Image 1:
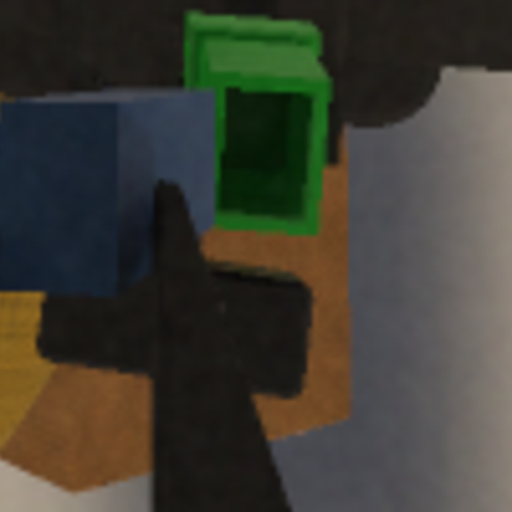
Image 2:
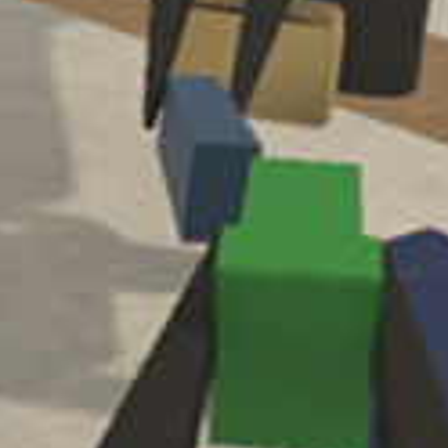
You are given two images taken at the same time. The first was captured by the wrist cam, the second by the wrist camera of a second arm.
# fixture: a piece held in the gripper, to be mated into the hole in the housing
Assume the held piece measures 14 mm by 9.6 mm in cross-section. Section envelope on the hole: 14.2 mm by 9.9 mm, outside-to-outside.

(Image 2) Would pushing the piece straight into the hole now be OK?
Not yet. Swing the piece's tail end 12 deg to the right and 12 deg toward the viewer, pivoting on its tip. Twist it 5 deg clockwise, as seen from its tail end. Shift the piece 11 mm to the right and 2 mm toward the viewer. Then slide it straight in.
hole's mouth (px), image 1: (265, 153)
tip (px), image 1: (171, 155)
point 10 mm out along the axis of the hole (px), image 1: (274, 179)
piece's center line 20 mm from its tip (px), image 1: (134, 168)
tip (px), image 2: (222, 194)
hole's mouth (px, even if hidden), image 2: (302, 224)
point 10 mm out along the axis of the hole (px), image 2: (304, 188)
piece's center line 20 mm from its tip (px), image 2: (205, 155)
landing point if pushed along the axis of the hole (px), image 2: (214, 227)
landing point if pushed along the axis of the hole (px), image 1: (168, 134)
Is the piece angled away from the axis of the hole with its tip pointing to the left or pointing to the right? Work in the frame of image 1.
right
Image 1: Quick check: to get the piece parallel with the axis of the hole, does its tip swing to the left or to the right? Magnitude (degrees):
left, 9 deg
